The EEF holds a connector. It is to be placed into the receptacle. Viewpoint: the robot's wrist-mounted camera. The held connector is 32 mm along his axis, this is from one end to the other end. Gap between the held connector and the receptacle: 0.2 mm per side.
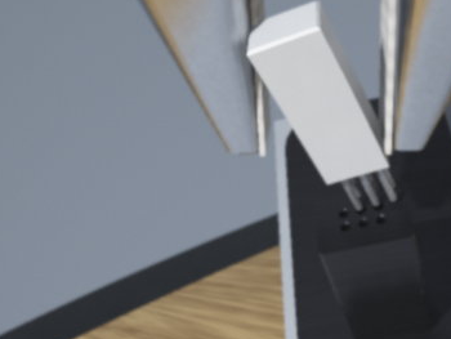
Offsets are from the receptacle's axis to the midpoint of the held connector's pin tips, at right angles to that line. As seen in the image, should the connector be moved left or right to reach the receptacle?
Left
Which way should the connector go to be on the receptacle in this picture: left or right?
left
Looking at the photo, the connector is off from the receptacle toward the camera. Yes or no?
No
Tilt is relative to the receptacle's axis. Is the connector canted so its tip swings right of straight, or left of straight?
Right
